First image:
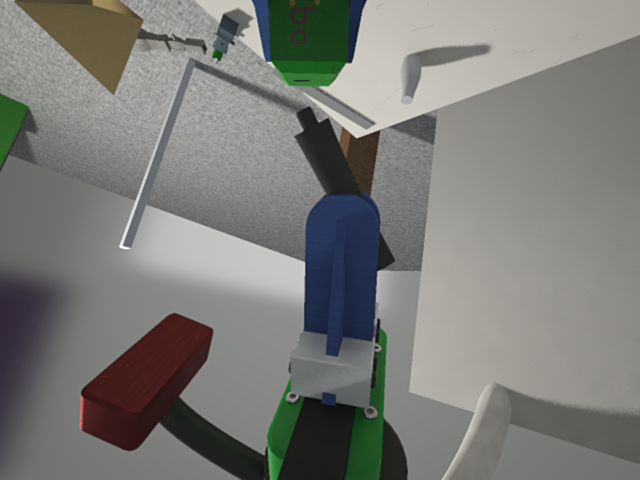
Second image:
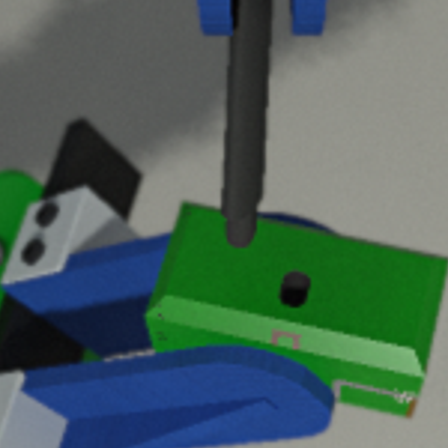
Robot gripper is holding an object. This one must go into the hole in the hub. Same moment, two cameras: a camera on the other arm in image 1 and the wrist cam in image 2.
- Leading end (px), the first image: (302, 109)
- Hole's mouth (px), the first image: (302, 80)
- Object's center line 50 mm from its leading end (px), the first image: (371, 249)
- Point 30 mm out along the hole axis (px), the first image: (302, 178)
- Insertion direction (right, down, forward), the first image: [0.01, -0.93, -0.36]
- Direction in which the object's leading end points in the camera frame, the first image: [-0.45, -0.84, -0.30]
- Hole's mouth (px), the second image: (294, 289)
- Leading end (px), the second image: (240, 239)
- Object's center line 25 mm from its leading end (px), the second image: (251, 27)
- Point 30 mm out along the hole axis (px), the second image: (299, 134)
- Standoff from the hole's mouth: 8.4 mm
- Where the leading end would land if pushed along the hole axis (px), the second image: (243, 276)
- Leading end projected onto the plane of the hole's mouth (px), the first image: (302, 77)
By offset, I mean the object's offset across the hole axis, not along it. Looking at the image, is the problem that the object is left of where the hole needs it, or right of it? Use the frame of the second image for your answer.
It's left of it.
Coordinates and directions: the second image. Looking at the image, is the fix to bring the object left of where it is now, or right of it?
The fix is to bring it right.
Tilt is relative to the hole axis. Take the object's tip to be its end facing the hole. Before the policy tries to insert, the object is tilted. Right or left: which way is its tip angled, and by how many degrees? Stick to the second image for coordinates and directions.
Left, 5 degrees
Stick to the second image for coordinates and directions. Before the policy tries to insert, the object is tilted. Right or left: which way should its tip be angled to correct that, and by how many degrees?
Right, 5 degrees
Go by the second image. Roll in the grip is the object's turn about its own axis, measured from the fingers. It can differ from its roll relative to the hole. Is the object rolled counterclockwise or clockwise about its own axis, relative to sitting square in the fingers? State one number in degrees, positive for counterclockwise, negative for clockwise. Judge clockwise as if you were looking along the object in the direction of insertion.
-15
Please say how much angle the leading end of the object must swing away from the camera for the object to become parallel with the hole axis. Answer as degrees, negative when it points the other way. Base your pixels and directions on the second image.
27
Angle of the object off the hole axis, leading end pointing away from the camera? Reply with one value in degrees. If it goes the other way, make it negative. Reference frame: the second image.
-27
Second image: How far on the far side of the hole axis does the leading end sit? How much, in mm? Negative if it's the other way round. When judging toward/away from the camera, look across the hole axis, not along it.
2.0
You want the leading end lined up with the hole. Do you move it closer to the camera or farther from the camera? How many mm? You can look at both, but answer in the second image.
Closer, 2.0 mm
